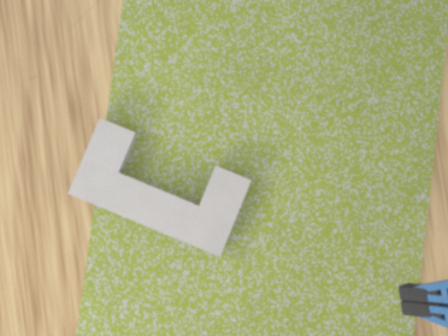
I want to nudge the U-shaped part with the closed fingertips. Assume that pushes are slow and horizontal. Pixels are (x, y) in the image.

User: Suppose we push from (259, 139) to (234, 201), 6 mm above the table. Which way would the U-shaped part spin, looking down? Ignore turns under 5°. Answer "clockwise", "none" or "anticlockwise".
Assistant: clockwise
